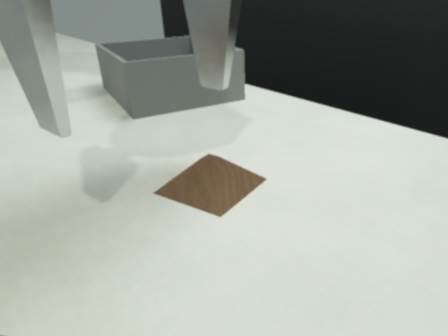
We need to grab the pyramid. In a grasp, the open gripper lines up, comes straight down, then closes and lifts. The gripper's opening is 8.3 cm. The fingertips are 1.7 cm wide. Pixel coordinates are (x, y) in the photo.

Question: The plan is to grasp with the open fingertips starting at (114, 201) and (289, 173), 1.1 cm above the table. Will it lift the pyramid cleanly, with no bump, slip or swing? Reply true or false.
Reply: false
